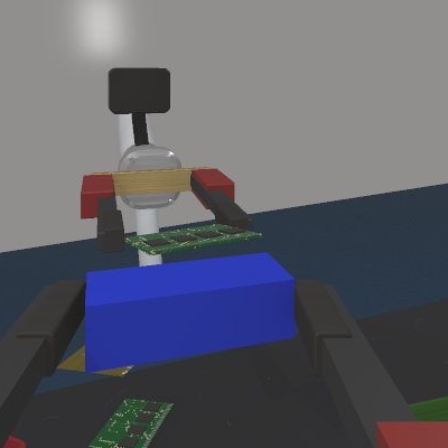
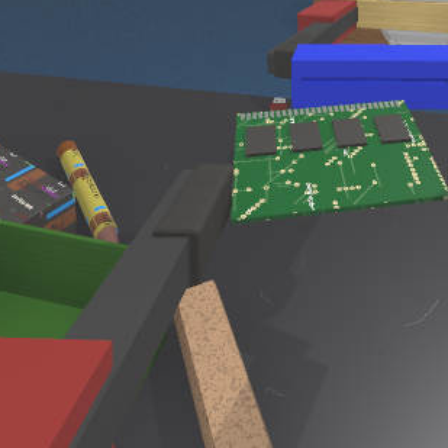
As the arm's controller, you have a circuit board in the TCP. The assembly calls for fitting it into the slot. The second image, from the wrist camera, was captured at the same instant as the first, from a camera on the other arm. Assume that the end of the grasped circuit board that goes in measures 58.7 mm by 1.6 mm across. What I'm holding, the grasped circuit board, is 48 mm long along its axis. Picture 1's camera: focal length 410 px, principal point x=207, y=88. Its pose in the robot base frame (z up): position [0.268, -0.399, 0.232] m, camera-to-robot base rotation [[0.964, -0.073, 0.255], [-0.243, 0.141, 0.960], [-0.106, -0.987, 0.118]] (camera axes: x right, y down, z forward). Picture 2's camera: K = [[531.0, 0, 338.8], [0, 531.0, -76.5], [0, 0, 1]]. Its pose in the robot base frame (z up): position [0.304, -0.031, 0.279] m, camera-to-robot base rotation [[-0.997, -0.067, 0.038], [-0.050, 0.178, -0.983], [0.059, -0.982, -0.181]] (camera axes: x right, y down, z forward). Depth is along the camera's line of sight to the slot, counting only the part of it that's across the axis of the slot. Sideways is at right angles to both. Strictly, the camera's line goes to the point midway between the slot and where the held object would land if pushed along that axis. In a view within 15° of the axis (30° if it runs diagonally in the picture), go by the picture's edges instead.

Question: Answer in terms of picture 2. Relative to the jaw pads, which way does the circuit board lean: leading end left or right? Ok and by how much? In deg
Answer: left, 11°
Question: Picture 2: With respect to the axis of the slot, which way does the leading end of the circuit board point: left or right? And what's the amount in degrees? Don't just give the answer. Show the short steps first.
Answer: Leading end at x=322, y=108
30 mm back along its center line: x=334, y=164
If it were straight, that would be at x=314, y=147
The difference has a component of 20.7 px right
At about 3.39 px/mm, that's 20.7 / 3.39 = 6.1 mm
Its rear end leans asin(6.1 / 30) = 12° that way, so its leading end points left
Answer: left, 12°
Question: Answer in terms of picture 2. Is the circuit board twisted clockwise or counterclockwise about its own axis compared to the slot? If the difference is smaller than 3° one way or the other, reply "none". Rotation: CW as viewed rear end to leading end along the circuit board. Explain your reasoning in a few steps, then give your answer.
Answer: Across its leading end, its midline runs from x=239, y=115 to x=400, y=101
Matched to the slot, that would run from x=239, y=115 to x=400, y=101
So it's rolled about 0°
Answer: none
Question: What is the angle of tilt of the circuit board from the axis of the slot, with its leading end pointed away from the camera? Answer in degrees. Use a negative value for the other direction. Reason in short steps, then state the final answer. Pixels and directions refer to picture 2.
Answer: If it were straight, the circuit board would be seen about 22° from end-on
It's seen about 33° from end-on
Its rear end leans 33 - 22 = 11° away from the camera, so its leading end points toward the camera
Answer: -11
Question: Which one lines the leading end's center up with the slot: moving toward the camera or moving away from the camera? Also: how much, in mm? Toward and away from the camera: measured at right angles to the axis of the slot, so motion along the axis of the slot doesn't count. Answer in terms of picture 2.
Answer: away, 0.3 mm
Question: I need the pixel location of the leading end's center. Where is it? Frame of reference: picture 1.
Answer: x=209, y=244
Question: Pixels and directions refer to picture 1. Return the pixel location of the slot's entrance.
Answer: x=184, y=284
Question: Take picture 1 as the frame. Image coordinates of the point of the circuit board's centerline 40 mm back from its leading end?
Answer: x=178, y=233
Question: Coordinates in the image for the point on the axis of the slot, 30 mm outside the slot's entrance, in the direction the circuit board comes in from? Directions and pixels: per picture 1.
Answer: x=171, y=253
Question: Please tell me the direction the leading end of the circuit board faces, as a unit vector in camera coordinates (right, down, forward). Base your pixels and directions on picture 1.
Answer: [0.43, -0.19, -0.88]
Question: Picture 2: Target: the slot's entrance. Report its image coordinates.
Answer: x=374, y=81
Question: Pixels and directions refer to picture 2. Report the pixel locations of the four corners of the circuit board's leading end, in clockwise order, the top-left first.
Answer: x=239, y=113, x=401, y=99, x=400, y=103, x=239, y=117
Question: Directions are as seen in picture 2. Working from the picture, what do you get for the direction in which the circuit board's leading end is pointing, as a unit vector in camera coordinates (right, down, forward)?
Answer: [-0.15, -0.22, 0.96]
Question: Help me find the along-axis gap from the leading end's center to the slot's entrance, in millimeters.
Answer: 32.8 mm
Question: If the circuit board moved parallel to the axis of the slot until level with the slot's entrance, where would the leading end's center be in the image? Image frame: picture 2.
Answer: x=327, y=77
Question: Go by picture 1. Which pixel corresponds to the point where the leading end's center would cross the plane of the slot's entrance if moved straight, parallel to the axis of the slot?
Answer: x=231, y=274
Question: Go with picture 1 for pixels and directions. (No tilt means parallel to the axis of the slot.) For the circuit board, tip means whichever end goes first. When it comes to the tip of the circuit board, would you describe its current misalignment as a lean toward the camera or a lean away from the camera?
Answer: Toward
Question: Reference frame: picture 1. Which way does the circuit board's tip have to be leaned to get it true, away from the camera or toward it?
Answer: Away
